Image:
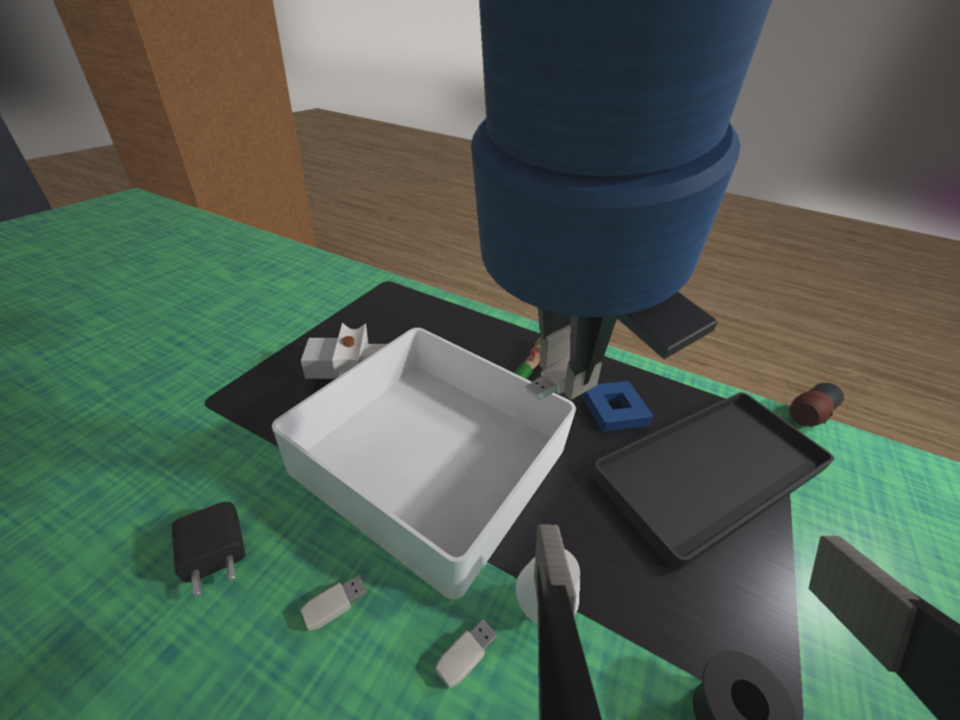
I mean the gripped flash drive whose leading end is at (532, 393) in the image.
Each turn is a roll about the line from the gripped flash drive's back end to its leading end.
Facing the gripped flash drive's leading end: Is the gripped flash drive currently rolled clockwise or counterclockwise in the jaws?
Counterclockwise
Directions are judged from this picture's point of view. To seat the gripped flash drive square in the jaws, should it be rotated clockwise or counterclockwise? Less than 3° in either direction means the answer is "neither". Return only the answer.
Clockwise
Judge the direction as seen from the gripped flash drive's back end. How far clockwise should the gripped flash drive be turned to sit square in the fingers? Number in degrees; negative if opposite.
-21
